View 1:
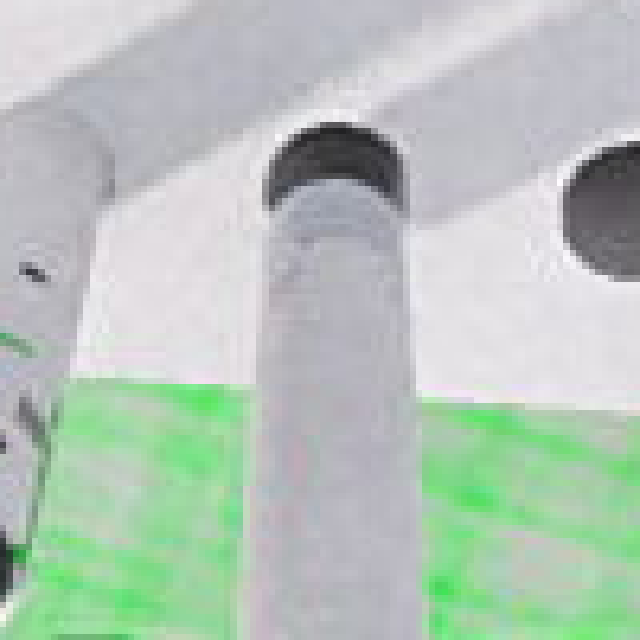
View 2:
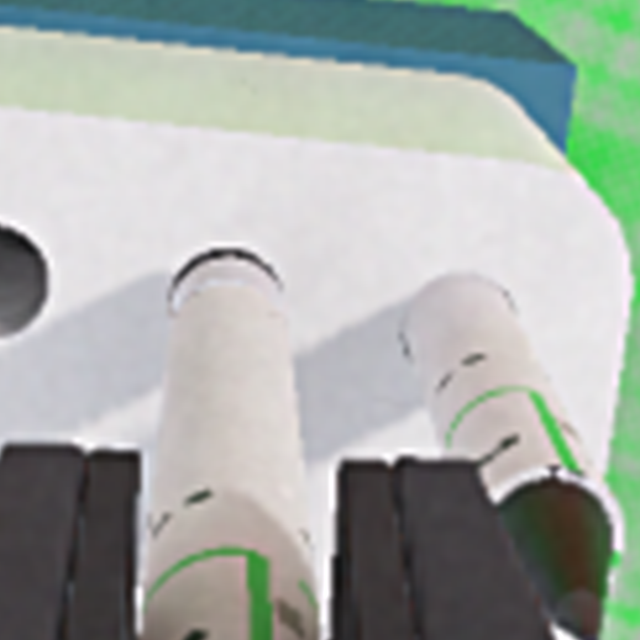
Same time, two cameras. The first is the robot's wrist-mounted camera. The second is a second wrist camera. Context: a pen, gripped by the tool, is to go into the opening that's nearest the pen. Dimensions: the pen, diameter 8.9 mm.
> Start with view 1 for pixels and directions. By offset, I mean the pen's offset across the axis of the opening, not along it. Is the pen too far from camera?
Yes
